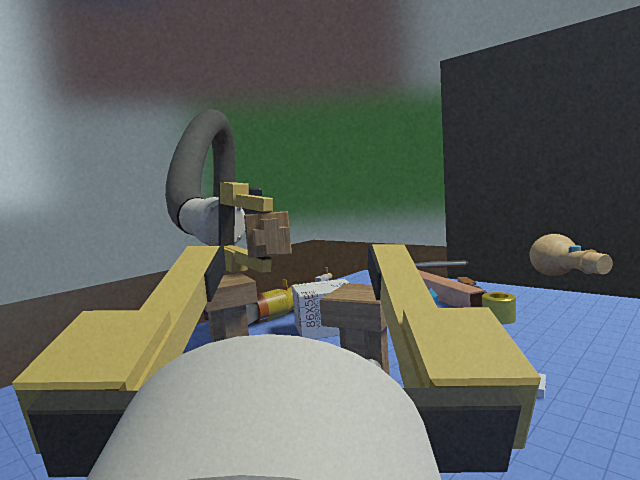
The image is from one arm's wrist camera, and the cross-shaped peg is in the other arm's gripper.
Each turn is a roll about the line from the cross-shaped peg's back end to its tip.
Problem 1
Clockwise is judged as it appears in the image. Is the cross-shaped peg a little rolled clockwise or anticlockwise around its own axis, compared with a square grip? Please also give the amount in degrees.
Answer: 6° anticlockwise
